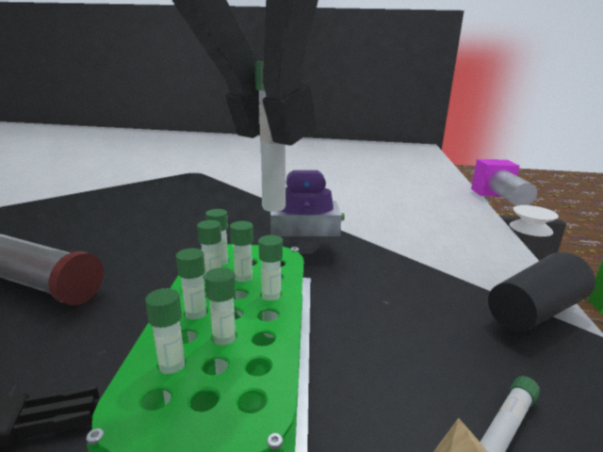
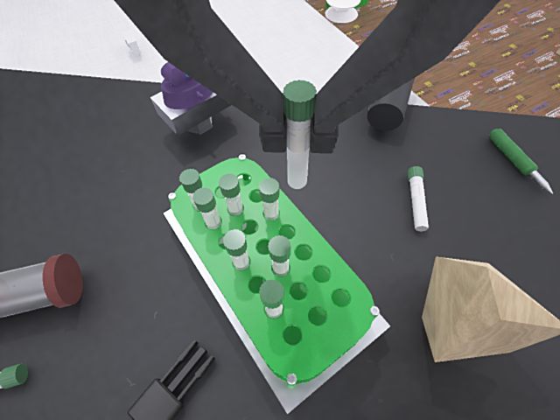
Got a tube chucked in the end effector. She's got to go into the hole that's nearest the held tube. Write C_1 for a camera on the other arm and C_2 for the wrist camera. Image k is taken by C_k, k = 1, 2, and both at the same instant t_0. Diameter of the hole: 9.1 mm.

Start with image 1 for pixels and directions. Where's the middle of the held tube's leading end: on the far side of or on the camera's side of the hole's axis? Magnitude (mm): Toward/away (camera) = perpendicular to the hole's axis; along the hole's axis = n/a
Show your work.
Image 1: tip at (273, 207), hole at (267, 314)
Image 2: tip at (297, 181), hole at (286, 231)
Let g be the gap along the axis, d the offset away from image 1's camera, and s the offset to the right in image 1
s ≈ 3.0 mm
In image 1 it looks 38.3 mm out along the axis: 0.81 g + 0.58 d - 0.01 s = 38.3
In image 2 it looks 4.8 mm across the axis (right is positive): -0.67 d + 0.74 s = 4.8
Solving: g = 50.1 mm, d = -3.9 mm
Answer: 3.9 mm to the camera's side

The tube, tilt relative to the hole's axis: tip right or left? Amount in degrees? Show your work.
Tip at (273, 207)
20 mm back along its center line: (273, 154)
If it were straight, that would be at (273, 154)
The difference has a component of 0.3 px left
At about 2.87 px/mm, that's 0.3 / 2.87 = 0.1 mm
Its top leans asin(0.1 / 20) = 0° that way
Answer: 0°

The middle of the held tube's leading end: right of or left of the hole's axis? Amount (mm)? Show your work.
Tip at (273, 207), hole at (267, 314)
Gap along the axis ≈ 50.0 mm
Pushed straight in, it lands at (274, 319)
Its miss has a component of 7.1 px right
Scale that way ≈ 2.37 px/mm
Offset = 7.1 / 2.37 = 3.0 mm
Answer: 3.0 mm right
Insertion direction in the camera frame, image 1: [-0.03, 0.92, 0.39]
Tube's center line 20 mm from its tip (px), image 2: (298, 152)
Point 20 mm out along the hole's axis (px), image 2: (286, 214)
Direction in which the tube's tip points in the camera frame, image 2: [0.04, 0.53, 0.84]
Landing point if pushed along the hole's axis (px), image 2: (295, 233)
